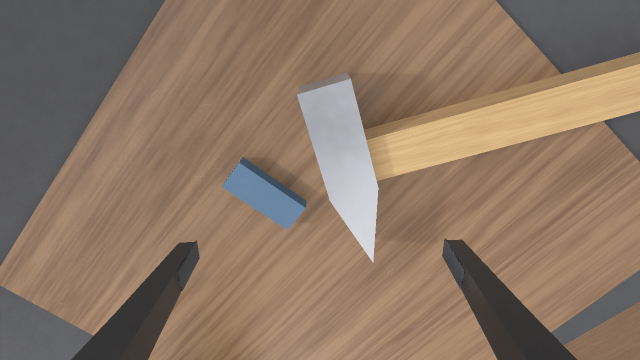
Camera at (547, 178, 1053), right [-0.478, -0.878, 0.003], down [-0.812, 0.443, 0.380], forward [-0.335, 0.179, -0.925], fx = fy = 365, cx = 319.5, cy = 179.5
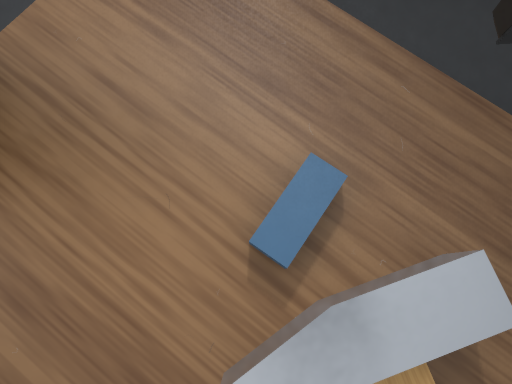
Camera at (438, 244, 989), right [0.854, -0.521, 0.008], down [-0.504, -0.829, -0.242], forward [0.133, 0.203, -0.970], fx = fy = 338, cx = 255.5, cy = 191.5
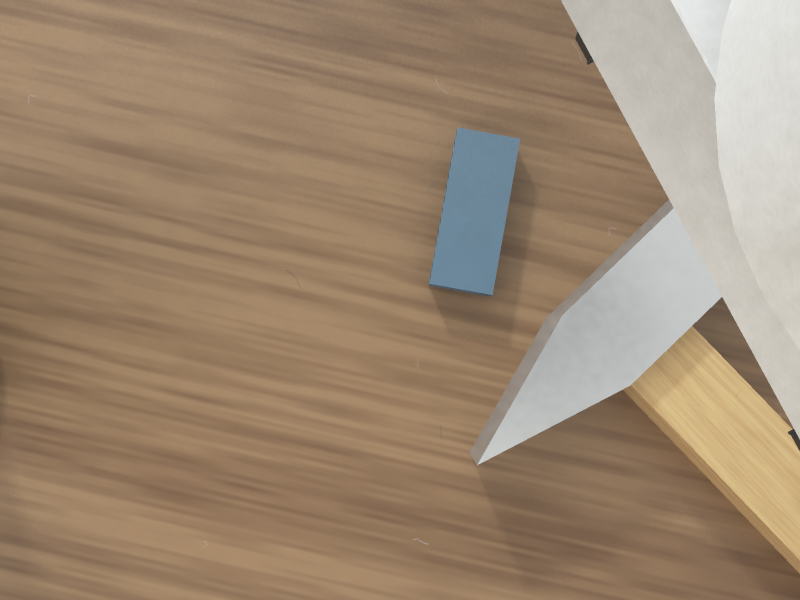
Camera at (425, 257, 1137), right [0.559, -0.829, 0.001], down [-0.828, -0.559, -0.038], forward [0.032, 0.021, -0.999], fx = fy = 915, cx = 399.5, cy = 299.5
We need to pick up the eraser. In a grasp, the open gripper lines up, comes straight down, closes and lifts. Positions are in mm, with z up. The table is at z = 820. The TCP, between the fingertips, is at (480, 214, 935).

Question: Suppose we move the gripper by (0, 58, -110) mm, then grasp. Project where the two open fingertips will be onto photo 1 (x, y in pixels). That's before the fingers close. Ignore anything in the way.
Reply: (177, 195) and (312, 193)

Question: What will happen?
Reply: It's held firmly, and lifts cleanly.
